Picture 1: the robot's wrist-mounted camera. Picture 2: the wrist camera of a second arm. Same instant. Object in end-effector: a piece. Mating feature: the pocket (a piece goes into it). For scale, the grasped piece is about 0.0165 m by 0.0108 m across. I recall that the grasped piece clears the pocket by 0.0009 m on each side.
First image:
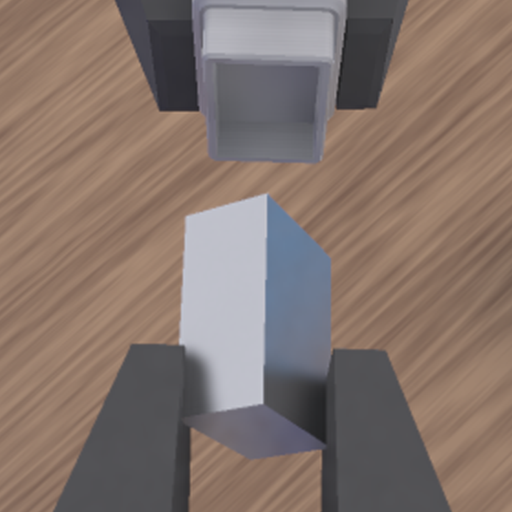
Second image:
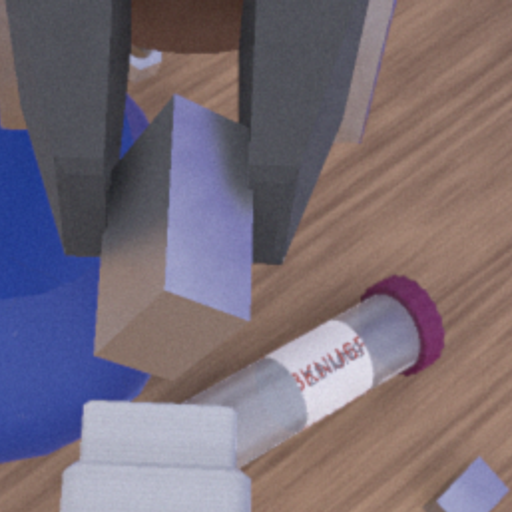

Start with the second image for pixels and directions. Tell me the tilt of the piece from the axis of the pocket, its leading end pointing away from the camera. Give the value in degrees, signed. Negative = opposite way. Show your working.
Leading end at (169, 339)
20 mm back along its center line: (176, 189)
If it were straight, that would be at (176, 189)
The difference has a component of 0.4 px away from the camera
At about 5.45 px/mm, that's 0.4 / 5.45 = 0.1 mm
Its rear end leans asin(0.1 / 20) = 0° that way
So: 0

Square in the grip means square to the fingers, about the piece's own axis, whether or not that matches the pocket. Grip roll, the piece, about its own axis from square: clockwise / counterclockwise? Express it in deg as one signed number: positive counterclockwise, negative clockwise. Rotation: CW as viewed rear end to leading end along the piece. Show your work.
Across its leading end, its midline runs from (127, 324) to (209, 352)
Square in the fingers, that would run from (121, 337) to (216, 341)
So it's rolled about 30° counterclockwise
So: 30

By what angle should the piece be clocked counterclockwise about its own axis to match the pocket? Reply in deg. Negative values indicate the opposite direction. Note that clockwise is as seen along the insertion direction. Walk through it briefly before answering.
Across its leading end, its midline runs from (127, 324) to (209, 352)
Matched to the pocket, that would run from (121, 337) to (216, 341)
So it's rolled about 30° counterclockwise
So: -30

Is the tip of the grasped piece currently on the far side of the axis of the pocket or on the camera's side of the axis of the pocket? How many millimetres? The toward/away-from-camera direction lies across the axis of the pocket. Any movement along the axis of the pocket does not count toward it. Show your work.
The second image: leading end at (169, 339), pocket at (160, 446)
The first image: leading end at (260, 237), pocket at (266, 114)
Let g be the gap along the axis, d the offset away from the second image's camera, and s the offset to the right in the second image
s ≈ 0.4 mm
In the second image it looks 12.1 mm out along the axis: 0.91 g - 0.42 d = 12.1
In the first image it looks 14.2 mm out along the axis: 0.8 g + 0.6 d + 0.01 s = 14.2
Solving: g = 15.0 mm, d = 3.7 mm
So: far side, 3.7 mm

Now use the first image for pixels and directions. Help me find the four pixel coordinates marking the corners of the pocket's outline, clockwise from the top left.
(212, 63), (323, 66), (313, 159), (217, 157)

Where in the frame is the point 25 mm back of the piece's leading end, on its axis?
(256, 433)

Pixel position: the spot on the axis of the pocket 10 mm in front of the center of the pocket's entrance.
(265, 185)

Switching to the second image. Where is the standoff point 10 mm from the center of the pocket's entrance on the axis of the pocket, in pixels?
(164, 362)

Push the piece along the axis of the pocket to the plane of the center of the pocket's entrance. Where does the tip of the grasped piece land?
(163, 460)

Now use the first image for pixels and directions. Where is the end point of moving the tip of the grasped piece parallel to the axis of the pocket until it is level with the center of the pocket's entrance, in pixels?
(263, 133)
